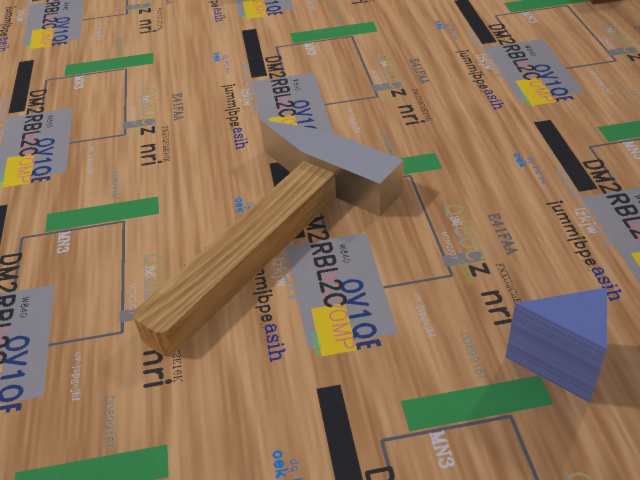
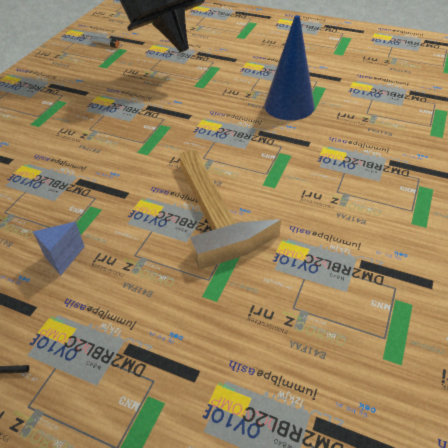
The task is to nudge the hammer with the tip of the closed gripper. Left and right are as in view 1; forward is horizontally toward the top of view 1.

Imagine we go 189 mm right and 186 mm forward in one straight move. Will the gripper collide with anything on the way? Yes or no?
No
